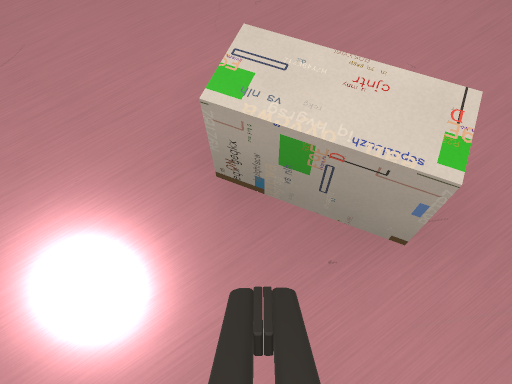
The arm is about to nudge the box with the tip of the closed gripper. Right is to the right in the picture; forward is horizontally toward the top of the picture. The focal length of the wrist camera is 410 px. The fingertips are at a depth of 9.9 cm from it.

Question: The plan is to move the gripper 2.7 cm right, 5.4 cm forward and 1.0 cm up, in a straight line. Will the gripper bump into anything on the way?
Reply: Yes

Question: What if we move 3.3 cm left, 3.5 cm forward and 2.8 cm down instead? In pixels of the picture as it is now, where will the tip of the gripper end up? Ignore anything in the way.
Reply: (166, 209)
